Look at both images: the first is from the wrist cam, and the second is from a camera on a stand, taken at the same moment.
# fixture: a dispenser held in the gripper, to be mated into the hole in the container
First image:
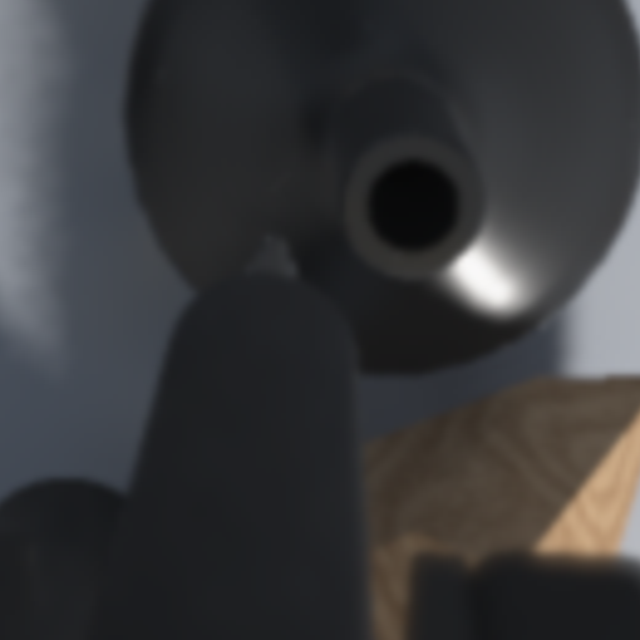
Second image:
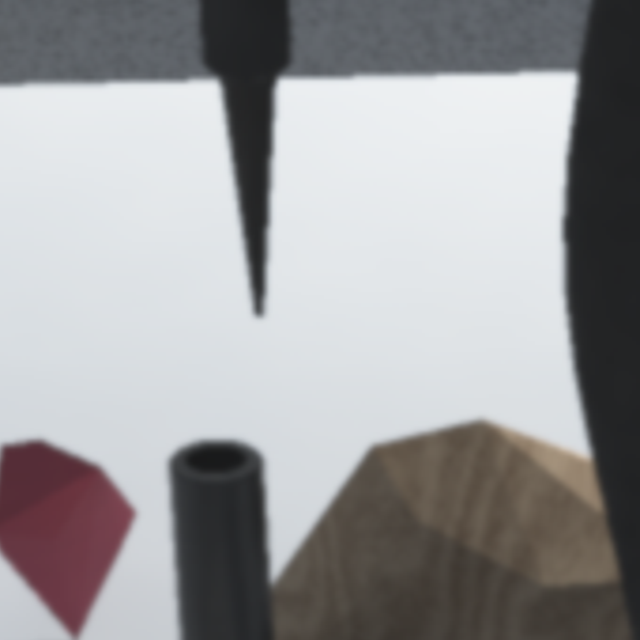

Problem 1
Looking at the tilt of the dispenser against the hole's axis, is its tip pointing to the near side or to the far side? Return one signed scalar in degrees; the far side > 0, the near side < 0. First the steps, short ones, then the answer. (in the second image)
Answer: If it were straight, the dispenser would be seen about 64° from end-on
It's seen about 63° from end-on
Its rear end leans 64 - 63 = 1° to the near side, so its tip points to the far side
Final answer: 1
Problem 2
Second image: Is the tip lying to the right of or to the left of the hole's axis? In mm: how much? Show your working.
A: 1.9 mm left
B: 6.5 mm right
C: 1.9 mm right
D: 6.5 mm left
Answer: Tip at (259, 315), hole at (216, 459)
Gap along the axis ≈ 25.2 mm
Pushed straight in, it lands at (269, 492)
Its miss has a component of 51.0 px right
Scale that way ≈ 7.83 px/mm
Offset = 51.0 / 7.83 = 6.5 mm
Final answer: B
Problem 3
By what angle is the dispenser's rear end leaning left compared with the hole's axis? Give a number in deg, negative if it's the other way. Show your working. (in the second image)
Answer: Tip at (259, 315)
30 mm back along its center line: (248, 95)
If it were straight, that would be at (247, 94)
The difference has a component of 1.5 px right
At about 8.23 px/mm, that's 1.5 / 8.23 = 0.2 mm
Its rear end leans asin(0.2 / 30) = 0° that way
Final answer: 0
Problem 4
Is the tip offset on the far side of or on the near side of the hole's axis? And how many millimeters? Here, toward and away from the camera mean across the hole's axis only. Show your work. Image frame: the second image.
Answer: Tip at (259, 315), hole at (216, 459)
Gap along the axis ≈ 25.2 mm
Pushed straight in, it lands at (269, 492)
Its miss has a component of 35.6 px to the near side
Scale that way ≈ 3.64 px/mm
Offset = 35.6 / 3.64 = 9.8 mm
Final answer: near side, 9.8 mm
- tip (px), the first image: (274, 244)
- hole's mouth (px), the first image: (413, 206)
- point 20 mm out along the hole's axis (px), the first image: (428, 255)
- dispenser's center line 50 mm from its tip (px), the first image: (254, 441)
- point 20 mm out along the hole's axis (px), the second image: (207, 320)
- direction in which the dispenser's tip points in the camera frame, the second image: [-0.05, 0.83, 0.55]
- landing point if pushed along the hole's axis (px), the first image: (275, 183)
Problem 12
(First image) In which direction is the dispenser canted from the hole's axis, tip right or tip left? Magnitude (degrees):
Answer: right, 1°
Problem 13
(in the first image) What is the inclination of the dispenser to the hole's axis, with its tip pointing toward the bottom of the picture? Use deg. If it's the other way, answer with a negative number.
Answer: 0
